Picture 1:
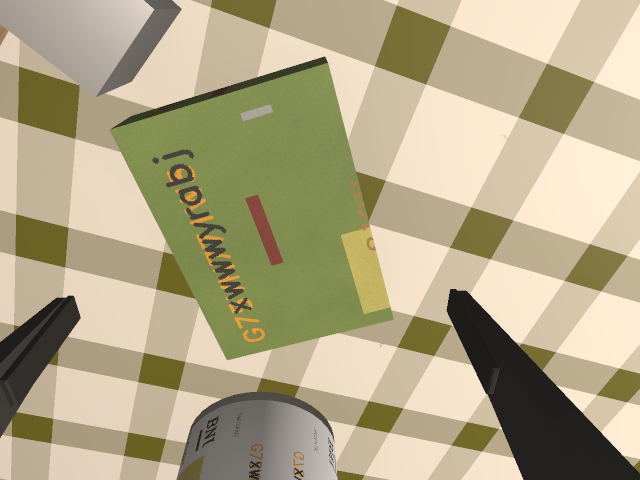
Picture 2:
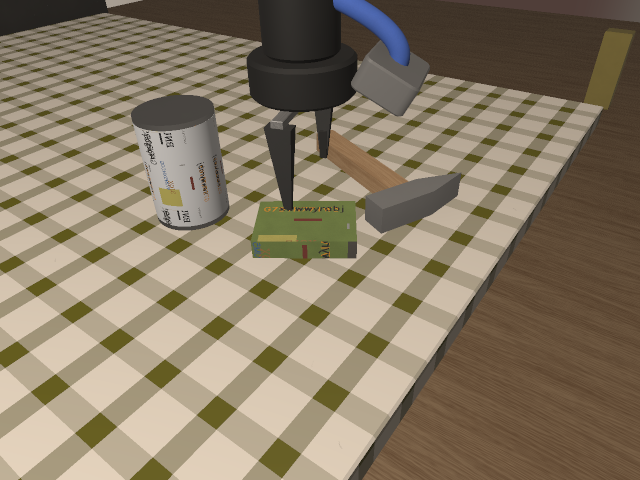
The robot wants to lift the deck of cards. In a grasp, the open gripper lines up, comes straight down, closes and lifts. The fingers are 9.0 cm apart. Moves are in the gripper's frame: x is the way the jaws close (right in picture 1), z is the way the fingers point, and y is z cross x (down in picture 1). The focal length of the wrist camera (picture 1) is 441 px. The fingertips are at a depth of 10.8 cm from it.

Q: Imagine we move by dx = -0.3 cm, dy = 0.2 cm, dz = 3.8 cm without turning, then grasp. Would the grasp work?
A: No

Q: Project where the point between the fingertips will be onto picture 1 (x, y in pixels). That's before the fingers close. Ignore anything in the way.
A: (266, 238)

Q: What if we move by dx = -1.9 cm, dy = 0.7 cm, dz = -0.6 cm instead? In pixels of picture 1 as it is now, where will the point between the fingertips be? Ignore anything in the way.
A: (186, 342)

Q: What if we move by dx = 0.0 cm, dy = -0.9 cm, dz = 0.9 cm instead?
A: (266, 251)

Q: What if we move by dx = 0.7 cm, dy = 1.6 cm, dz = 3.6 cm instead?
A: (297, 276)

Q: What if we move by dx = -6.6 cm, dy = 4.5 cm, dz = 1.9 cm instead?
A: (74, 386)

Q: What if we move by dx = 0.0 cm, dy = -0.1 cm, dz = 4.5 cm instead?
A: (275, 221)

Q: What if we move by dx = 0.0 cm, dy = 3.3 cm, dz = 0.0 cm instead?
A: (271, 398)

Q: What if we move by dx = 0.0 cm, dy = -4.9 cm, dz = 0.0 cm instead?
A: (251, 94)
